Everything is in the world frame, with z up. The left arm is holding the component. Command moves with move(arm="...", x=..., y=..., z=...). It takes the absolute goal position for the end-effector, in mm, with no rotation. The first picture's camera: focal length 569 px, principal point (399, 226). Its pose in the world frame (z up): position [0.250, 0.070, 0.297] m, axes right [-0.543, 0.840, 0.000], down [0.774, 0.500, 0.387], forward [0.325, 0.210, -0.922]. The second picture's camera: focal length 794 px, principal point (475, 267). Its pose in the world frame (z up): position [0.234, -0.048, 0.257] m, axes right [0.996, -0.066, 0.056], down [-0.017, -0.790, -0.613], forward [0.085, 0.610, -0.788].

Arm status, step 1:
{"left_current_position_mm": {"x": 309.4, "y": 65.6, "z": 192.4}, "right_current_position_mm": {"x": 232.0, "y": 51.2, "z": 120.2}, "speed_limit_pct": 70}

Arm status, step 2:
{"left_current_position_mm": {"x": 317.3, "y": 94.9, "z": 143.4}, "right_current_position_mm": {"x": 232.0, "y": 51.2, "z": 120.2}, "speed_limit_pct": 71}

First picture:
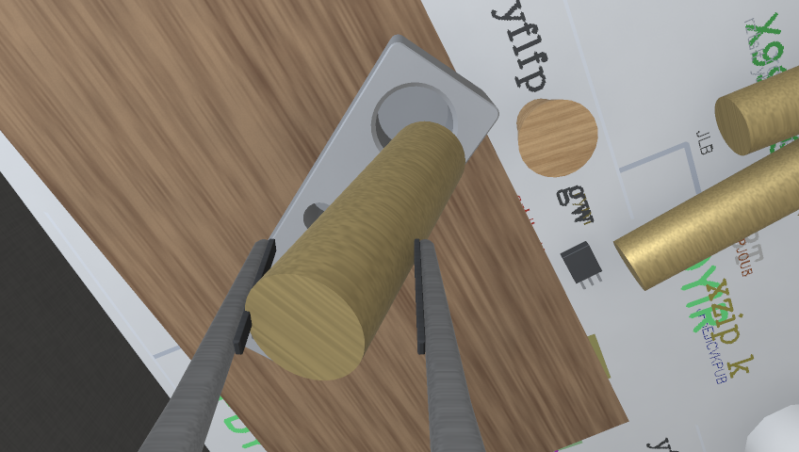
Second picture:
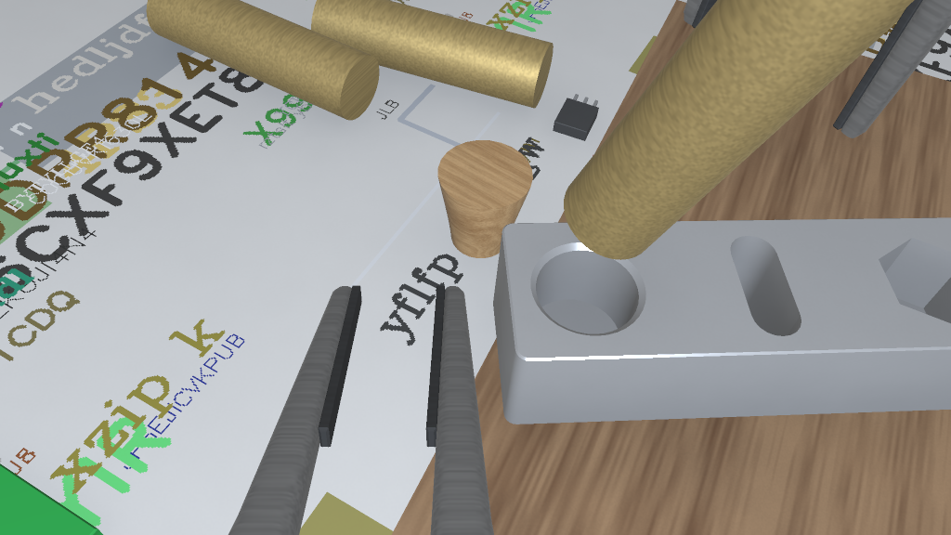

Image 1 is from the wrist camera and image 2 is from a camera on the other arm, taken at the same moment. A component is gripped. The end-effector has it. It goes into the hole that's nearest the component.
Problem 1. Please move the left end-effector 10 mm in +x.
move(arm="left", x=327.3, y=94.9, z=143.4)
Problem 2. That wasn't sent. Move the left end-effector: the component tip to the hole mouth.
move(arm="left", x=314.2, y=87.4, z=115.4)
